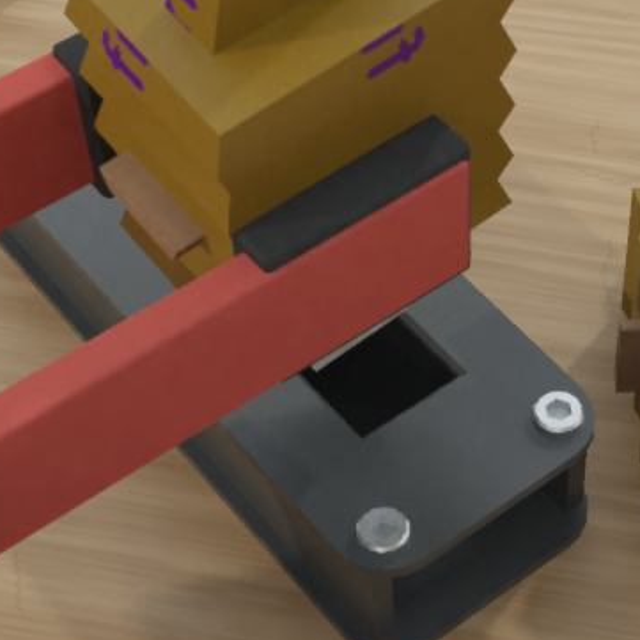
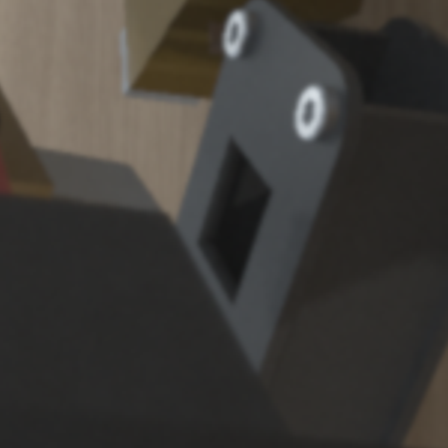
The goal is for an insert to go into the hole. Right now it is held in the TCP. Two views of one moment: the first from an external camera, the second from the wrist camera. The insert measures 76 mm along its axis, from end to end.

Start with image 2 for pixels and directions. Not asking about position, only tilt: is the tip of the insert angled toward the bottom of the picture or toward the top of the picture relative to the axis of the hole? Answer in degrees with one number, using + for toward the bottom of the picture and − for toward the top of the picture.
3
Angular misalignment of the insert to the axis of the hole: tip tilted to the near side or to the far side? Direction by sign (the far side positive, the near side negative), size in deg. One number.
6
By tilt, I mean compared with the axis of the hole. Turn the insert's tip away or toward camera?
toward
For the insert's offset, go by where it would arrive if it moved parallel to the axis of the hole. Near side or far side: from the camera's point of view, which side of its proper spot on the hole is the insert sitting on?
Near side
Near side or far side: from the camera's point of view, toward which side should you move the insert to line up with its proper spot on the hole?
Far side
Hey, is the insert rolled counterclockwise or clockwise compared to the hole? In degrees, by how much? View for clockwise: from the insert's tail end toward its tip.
0°
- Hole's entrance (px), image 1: [373, 365]
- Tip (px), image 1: [327, 304]
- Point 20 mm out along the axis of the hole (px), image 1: [367, 263]
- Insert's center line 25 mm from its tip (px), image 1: [313, 184]
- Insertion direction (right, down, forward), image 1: [-0.02, 0.63, 0.78]
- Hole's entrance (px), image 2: [231, 219]
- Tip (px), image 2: [131, 235]
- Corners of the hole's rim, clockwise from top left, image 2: [230, 141], [269, 193], [233, 299], [199, 241]
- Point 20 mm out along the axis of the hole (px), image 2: [84, 201]
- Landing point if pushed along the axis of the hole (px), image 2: [239, 248]
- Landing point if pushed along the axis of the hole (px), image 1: [334, 376]
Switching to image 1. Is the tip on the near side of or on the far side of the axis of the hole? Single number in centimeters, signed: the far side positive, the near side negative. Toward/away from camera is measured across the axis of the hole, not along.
-0.13
